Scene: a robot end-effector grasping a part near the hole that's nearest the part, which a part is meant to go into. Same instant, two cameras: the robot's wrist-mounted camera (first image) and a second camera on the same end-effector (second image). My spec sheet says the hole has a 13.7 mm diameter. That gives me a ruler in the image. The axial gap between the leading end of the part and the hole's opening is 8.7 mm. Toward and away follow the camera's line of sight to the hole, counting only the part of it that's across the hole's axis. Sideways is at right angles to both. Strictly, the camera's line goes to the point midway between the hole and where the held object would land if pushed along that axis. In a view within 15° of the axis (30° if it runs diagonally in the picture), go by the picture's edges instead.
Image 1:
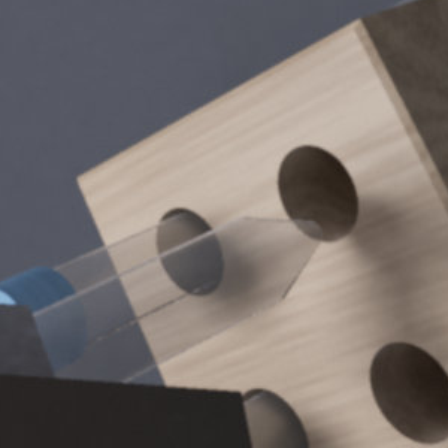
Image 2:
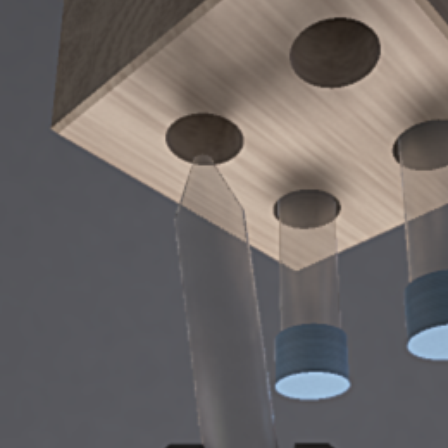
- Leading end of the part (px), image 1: (315, 231)
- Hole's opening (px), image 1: (317, 193)
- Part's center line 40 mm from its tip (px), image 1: (69, 353)
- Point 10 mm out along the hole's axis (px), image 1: (272, 214)
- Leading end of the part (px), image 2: (202, 159)
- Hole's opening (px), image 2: (204, 140)
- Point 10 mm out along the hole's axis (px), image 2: (203, 189)
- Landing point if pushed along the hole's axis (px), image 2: (203, 115)
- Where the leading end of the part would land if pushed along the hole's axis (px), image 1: (353, 212)
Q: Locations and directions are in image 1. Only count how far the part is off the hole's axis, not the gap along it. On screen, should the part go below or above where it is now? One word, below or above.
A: above
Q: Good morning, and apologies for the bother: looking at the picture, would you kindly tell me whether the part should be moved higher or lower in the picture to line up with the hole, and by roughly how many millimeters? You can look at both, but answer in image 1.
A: Higher, by 4.4 mm
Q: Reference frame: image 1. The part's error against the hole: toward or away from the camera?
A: Toward
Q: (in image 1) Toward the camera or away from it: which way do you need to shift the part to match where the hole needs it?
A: Away
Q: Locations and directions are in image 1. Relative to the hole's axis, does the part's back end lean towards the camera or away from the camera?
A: Away
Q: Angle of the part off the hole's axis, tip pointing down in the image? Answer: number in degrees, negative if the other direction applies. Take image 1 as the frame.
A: -0.1
